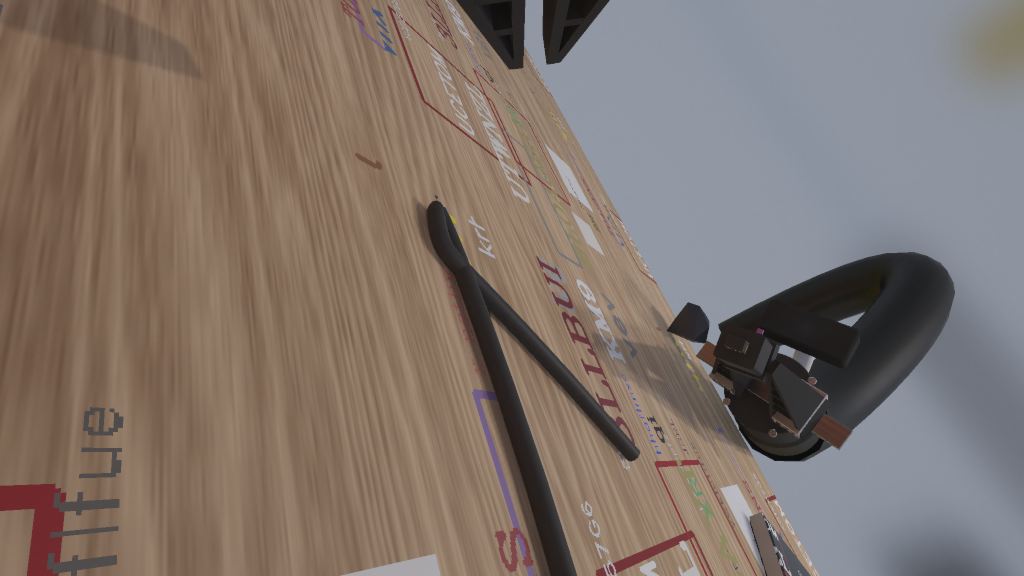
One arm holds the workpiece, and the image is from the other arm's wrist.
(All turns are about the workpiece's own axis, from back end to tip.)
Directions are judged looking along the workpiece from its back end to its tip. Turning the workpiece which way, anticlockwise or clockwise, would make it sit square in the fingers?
anticlockwise
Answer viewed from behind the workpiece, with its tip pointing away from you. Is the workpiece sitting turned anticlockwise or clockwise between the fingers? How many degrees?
clockwise, 13°
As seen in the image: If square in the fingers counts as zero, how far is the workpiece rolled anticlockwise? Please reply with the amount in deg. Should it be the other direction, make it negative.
+13
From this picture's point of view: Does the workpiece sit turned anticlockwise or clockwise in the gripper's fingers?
anticlockwise
